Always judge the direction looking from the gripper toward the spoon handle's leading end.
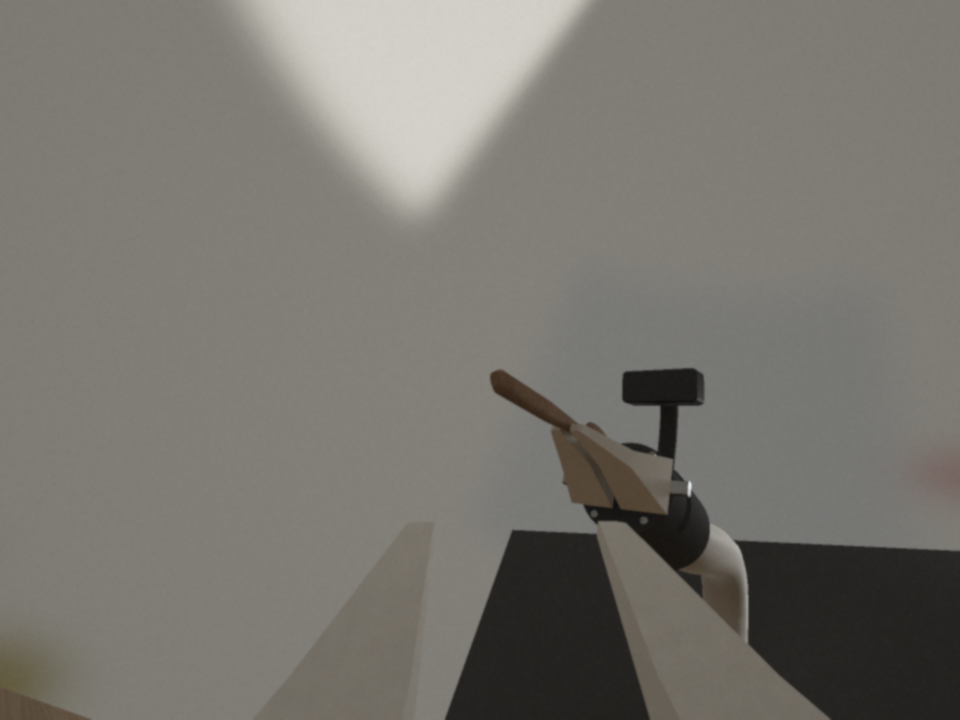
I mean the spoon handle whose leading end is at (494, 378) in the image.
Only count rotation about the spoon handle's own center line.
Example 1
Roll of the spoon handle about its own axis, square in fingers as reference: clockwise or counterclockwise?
clockwise
